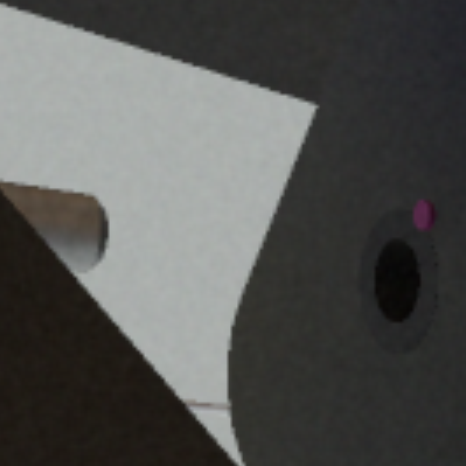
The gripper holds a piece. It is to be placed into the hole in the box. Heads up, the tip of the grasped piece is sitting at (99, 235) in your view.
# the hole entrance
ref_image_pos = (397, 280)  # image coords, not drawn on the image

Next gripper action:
It's lined up and straight, so slide it straight in.

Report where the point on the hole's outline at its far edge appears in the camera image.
(375, 277)

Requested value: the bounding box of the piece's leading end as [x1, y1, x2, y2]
[90, 208, 108, 263]

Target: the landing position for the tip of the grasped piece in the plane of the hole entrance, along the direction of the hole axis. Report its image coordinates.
(396, 279)

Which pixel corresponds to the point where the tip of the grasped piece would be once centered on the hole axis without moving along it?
(99, 235)
